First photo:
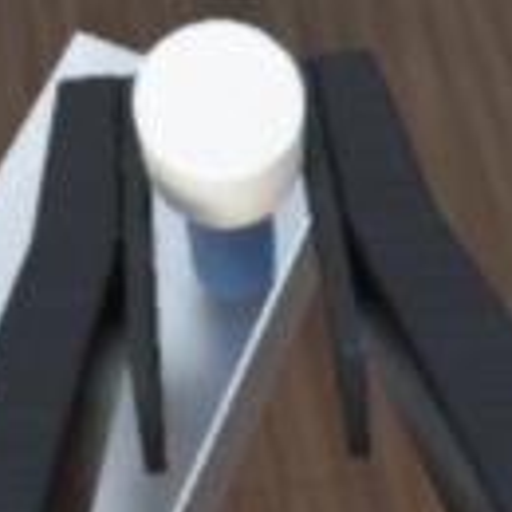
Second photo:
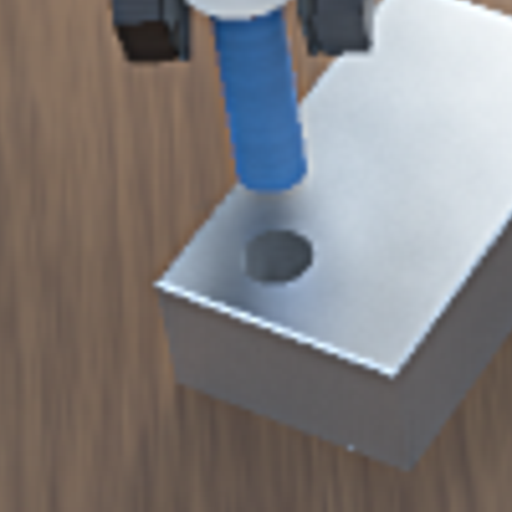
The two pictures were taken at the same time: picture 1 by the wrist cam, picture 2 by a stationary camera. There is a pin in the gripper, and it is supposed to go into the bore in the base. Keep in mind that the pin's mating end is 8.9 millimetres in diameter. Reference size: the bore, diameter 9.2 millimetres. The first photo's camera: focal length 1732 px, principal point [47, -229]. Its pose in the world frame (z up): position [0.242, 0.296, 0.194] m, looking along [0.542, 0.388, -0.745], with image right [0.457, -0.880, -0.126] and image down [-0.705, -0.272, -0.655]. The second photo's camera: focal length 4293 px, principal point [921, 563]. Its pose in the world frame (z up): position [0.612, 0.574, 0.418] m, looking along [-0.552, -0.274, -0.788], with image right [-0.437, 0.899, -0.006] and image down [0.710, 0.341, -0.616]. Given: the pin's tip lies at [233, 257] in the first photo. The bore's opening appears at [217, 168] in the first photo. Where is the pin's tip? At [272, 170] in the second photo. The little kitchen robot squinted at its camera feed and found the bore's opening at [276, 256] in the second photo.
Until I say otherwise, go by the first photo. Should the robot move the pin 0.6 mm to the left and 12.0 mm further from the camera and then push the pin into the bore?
Not yet. Swing the pin's tail end 7.1° further from the camera, pivoting on its lower end. Then make that move, and push it straight in.
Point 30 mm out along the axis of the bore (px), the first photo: [201, 21]
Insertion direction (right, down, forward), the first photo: [0.13, 0.65, 0.75]
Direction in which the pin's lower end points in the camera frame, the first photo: [0.12, 0.56, 0.82]
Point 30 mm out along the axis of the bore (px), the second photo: [245, 88]
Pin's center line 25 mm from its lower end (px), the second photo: [247, 12]
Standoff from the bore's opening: 3.0 mm
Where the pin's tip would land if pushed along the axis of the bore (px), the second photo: [275, 186]
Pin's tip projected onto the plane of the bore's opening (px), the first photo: [234, 269]
